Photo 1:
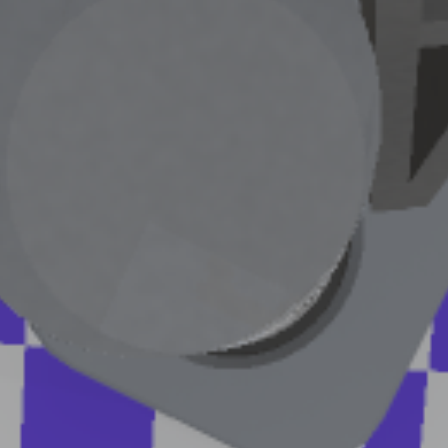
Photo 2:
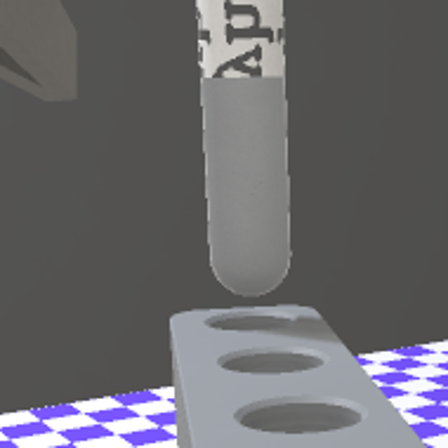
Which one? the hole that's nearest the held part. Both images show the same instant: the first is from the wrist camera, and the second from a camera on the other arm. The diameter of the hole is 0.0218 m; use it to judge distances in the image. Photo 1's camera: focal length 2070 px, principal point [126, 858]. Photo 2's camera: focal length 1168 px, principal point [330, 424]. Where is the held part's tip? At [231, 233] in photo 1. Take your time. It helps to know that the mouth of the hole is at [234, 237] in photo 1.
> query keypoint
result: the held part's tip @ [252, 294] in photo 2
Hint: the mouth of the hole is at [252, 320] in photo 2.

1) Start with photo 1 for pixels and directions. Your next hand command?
It's lined up and straight, so guide it straight in.
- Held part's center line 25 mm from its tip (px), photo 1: [220, 218]
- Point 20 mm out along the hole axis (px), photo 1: [226, 226]
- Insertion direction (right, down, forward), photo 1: [0.08, -0.25, 0.97]
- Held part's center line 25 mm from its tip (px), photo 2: [247, 191]
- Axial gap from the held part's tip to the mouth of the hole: 6 mm
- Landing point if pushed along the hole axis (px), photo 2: [253, 320]
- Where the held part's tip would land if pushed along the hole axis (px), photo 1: [234, 236]
